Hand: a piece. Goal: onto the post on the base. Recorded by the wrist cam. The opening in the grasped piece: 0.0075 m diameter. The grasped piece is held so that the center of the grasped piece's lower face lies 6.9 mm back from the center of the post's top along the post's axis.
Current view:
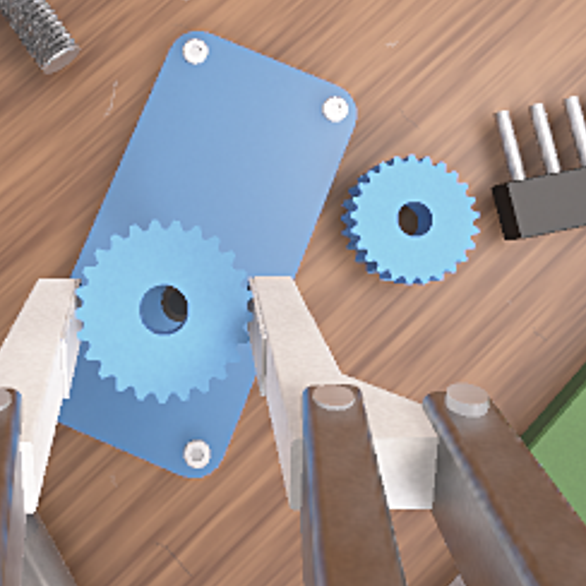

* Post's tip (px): (181,302)
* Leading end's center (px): (164,307)
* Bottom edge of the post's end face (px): (181,315)
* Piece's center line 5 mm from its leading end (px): (164,308)
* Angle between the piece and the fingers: 23 deg
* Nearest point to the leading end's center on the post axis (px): (182,303)
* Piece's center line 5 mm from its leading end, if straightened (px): (164,308)
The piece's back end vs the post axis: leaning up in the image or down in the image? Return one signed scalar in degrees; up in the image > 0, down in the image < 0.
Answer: 0
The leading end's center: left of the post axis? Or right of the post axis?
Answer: Left
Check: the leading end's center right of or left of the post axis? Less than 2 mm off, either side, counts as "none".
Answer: Left
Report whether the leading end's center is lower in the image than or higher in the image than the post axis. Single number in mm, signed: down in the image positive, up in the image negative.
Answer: 1
